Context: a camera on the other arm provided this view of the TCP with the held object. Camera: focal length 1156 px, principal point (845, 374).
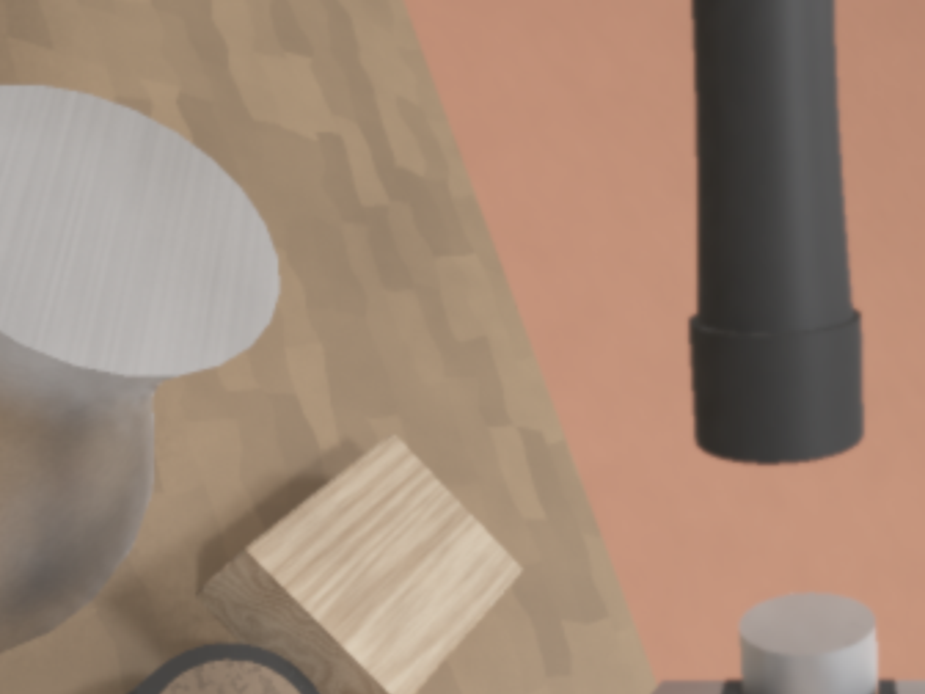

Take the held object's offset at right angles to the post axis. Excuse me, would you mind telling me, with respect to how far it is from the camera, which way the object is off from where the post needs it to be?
Too far from the camera

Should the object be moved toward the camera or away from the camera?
toward the camera

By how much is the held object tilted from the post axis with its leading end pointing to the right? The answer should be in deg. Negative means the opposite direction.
0

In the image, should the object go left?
No

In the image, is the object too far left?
Yes

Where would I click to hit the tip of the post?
(807, 622)

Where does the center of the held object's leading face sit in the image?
(779, 438)

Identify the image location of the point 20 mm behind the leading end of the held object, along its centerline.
(773, 262)

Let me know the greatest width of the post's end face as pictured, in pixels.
136

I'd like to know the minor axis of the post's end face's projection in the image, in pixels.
62

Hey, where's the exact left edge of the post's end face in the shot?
(738, 625)

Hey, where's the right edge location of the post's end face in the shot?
(875, 619)

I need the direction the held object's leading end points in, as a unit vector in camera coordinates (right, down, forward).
[0.02, 0.97, 0.25]

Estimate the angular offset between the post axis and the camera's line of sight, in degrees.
64

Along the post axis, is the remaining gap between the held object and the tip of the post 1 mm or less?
No

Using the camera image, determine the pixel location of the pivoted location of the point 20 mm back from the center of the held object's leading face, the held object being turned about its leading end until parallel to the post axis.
(773, 262)

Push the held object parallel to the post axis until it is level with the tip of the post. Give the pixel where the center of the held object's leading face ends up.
(785, 584)
